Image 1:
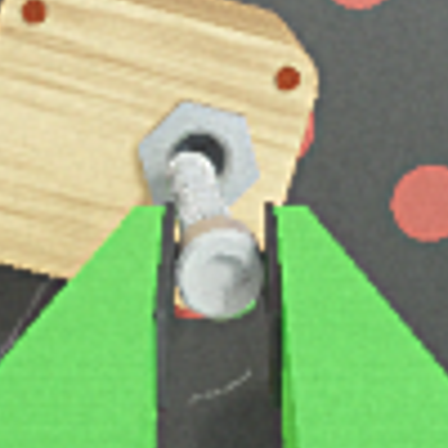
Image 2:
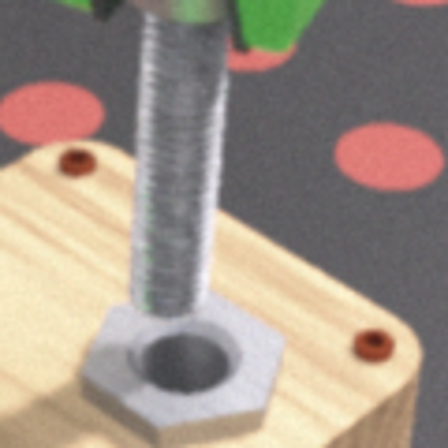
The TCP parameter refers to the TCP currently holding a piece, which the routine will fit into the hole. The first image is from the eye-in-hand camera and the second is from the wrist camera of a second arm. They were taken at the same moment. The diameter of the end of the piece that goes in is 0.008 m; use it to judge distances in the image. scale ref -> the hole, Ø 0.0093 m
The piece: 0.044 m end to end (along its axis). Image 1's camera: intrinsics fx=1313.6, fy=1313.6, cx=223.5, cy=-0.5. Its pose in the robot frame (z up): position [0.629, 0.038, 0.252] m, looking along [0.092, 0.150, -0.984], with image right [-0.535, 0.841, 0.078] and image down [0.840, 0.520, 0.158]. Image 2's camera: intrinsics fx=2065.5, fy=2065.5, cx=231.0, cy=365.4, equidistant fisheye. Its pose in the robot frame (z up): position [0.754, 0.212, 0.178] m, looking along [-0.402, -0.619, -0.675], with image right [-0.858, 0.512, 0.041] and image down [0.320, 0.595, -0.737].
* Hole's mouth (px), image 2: (184, 355)
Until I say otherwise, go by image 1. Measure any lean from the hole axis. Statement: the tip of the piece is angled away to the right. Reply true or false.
false
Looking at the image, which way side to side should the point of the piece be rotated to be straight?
Right
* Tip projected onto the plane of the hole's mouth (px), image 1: (187, 162)
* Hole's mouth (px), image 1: (199, 161)
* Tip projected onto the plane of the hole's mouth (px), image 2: (165, 348)
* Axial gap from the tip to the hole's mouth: 6.7 mm
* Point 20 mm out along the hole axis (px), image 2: (190, 197)
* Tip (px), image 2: (167, 297)
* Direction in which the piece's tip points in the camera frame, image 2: [-0.07, 0.71, 0.70]
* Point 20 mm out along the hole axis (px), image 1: (207, 198)
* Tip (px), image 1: (189, 174)
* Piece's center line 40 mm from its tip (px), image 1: (219, 266)
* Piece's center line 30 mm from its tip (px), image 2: (185, 51)
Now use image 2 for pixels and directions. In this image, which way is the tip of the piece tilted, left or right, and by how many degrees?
Left, 2 degrees
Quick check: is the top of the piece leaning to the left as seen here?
No.
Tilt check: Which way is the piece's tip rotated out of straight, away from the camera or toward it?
The tip is rotated 2° away from the camera.
